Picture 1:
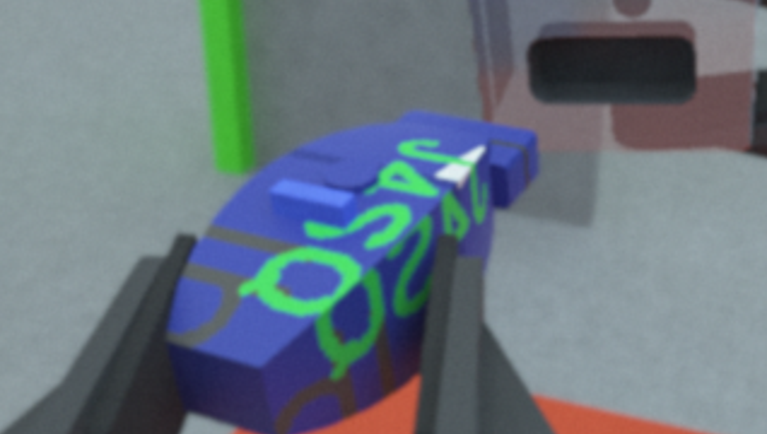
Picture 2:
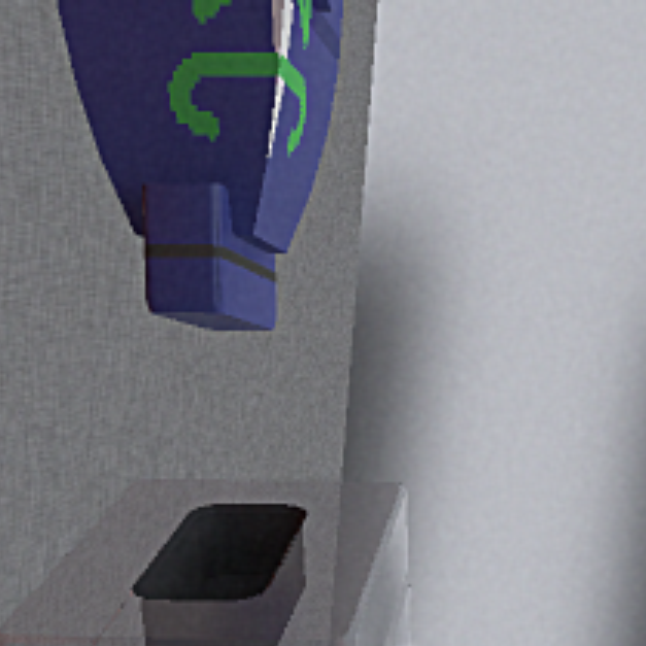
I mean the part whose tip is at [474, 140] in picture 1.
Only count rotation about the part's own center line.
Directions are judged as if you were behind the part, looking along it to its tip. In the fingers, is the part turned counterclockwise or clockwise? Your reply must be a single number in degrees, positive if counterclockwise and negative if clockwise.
3.6
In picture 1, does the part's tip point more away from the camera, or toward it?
Away
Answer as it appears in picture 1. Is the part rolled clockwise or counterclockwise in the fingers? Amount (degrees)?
Counterclockwise, 3.6 degrees
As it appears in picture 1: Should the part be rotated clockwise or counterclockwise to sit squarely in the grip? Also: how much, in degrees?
Clockwise, 3.6 degrees
